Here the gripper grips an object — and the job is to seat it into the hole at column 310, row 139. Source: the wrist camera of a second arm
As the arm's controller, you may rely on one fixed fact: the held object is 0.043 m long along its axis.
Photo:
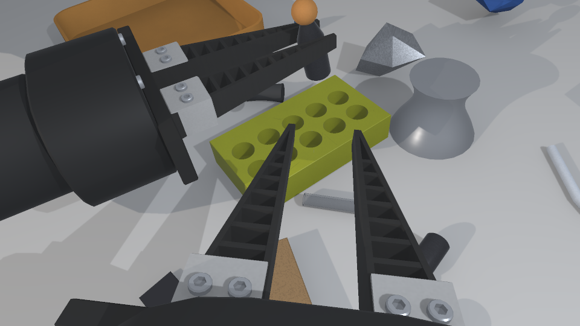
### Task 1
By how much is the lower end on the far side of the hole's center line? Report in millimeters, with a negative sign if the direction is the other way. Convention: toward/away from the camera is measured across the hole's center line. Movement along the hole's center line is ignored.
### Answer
-3

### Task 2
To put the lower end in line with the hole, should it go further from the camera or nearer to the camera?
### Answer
further

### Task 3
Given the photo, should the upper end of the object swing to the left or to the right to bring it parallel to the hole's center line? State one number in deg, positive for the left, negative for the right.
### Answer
-8

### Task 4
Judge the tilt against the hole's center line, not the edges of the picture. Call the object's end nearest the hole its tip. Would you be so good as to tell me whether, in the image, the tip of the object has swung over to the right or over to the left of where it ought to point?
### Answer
It has swung 8° over to the right.

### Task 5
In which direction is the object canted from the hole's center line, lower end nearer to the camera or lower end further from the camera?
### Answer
further

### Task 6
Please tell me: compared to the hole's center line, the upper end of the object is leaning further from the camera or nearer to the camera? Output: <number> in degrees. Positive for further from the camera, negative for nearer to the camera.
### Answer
-6
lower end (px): [318, 72]
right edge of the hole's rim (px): [322, 138]
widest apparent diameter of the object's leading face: 24 px
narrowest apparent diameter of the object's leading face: 16 px
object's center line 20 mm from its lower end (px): [311, 42]
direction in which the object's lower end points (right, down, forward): [0.23, 0.56, 0.80]
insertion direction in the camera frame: [0.08, 0.66, 0.75]
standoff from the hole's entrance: 53 mm
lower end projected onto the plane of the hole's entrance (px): [320, 141]
